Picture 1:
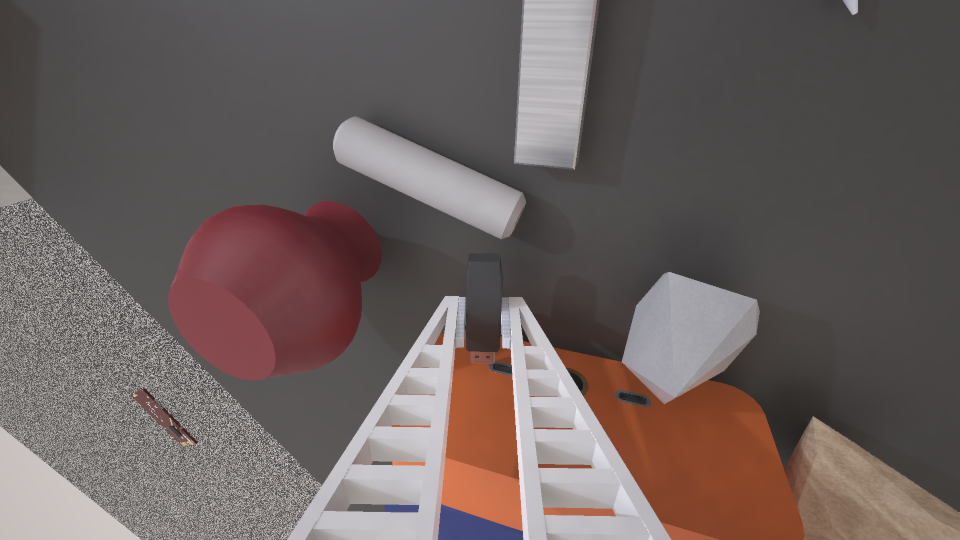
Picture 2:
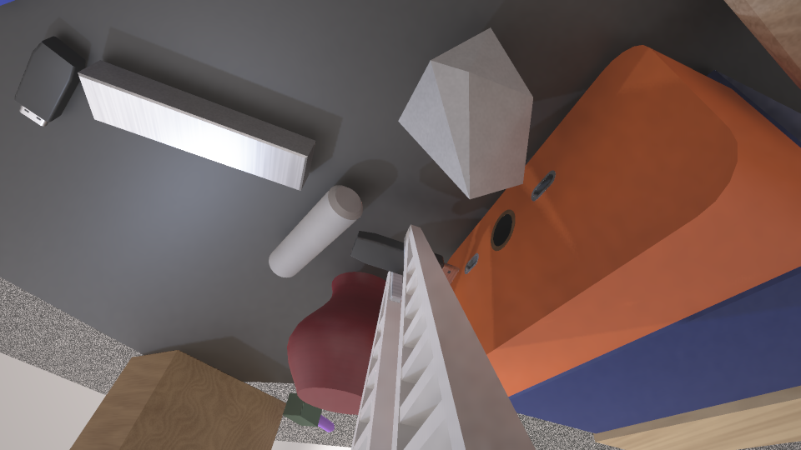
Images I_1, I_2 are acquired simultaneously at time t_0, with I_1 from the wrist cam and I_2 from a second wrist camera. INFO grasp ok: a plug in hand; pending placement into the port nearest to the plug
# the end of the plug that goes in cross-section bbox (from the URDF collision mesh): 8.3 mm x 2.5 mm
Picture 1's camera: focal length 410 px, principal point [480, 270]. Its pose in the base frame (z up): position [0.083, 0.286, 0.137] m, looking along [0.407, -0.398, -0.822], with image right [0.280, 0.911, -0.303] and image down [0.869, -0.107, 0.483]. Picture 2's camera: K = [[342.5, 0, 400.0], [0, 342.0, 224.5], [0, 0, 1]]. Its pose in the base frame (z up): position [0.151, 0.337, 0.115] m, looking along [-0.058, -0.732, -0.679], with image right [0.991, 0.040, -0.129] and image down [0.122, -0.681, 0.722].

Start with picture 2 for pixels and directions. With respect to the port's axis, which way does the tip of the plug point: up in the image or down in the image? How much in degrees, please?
0°
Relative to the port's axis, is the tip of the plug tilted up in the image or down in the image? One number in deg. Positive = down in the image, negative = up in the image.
0
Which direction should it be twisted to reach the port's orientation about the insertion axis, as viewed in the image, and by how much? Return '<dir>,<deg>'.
clockwise,17
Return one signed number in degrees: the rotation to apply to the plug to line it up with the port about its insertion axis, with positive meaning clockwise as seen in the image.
17
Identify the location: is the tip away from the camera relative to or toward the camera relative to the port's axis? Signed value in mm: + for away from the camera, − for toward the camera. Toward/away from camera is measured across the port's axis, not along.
3.6
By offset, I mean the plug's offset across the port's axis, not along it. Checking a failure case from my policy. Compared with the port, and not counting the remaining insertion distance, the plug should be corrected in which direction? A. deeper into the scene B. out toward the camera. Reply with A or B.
B
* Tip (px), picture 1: [482, 361]
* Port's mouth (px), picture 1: [503, 368]
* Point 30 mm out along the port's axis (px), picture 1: [507, 296]
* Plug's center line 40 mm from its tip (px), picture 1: [484, 258]
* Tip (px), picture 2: [454, 276]
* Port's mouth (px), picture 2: [471, 263]
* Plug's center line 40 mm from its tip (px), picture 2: [355, 243]
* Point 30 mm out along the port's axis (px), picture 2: [397, 238]
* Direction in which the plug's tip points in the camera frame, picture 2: [0.93, 0.32, 0.17]
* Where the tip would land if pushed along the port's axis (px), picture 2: [462, 278]
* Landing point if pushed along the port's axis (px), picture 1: [482, 369]
